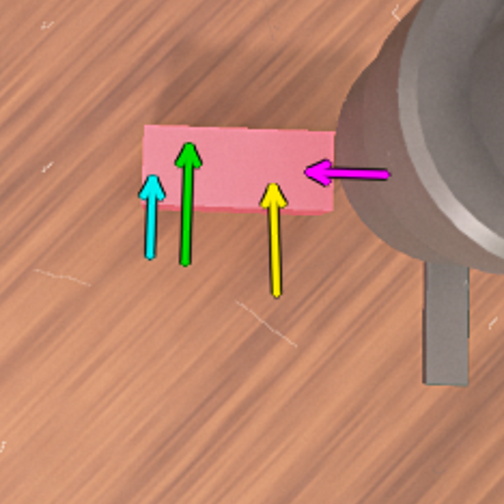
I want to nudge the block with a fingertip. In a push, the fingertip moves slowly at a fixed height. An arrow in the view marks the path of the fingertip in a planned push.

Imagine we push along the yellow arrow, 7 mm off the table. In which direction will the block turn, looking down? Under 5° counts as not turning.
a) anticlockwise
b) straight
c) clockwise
a

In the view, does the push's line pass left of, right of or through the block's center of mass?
Right of it

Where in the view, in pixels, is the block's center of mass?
(234, 172)

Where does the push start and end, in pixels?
From (276, 293) to (273, 187)
